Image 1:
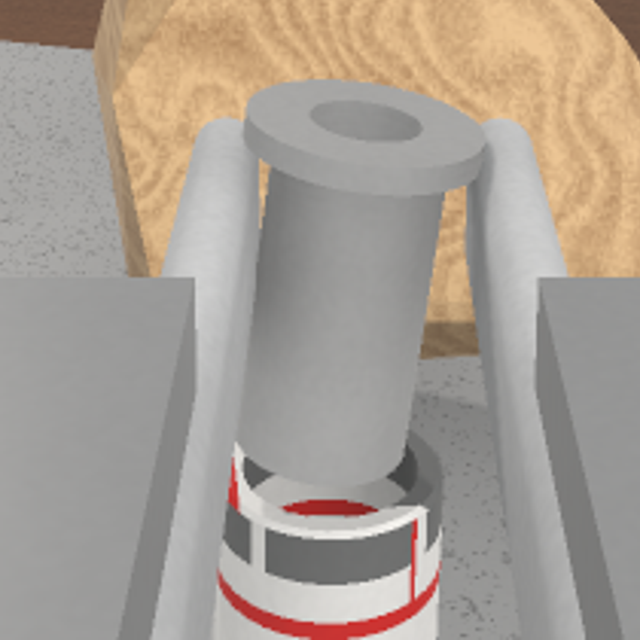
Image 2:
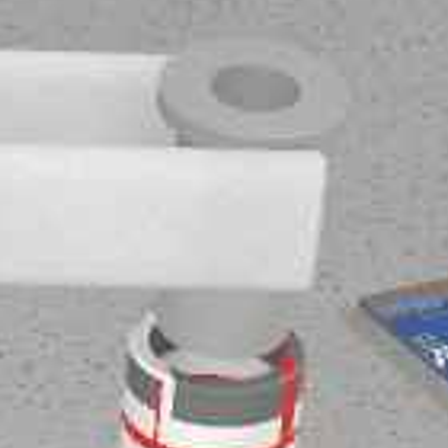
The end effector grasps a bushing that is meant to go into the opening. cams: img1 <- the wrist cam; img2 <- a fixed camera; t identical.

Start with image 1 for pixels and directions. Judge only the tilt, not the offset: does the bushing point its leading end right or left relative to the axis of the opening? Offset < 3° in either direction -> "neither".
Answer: Left

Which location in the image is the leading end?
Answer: (319, 437)

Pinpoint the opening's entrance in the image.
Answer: (330, 466)

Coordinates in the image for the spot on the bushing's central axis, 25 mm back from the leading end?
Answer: (365, 123)

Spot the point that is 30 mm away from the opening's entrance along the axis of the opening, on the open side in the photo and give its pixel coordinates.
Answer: (341, 86)

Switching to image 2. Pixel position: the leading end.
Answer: (221, 319)

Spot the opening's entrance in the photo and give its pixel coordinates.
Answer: (217, 344)

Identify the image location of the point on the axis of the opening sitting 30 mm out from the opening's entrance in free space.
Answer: (248, 49)

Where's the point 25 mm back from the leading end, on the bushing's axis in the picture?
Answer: (254, 89)

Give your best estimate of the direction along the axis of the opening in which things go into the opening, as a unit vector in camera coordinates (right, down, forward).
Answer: [-0.05, 0.81, 0.59]

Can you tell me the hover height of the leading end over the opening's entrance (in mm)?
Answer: 2.2 mm

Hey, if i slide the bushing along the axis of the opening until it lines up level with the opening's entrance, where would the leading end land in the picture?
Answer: (219, 339)

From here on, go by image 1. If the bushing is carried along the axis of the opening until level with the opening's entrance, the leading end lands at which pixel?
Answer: (318, 463)
